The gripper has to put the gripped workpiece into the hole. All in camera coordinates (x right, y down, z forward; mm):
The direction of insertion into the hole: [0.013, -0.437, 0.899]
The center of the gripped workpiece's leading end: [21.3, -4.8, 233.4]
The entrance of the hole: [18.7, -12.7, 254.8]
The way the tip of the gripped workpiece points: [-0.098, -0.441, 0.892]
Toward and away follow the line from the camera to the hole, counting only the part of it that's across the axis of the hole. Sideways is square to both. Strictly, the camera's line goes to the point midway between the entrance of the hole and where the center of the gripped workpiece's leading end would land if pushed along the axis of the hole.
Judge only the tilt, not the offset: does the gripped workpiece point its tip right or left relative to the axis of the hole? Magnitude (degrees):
left, 6.2°

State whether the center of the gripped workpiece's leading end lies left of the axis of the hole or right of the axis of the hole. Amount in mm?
right, 3.2 mm

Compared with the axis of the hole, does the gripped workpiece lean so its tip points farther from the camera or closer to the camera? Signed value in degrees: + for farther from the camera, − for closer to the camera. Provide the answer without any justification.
-1.5

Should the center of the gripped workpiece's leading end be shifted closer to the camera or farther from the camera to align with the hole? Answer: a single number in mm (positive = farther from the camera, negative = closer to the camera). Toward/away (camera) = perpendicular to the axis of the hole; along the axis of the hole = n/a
1.7
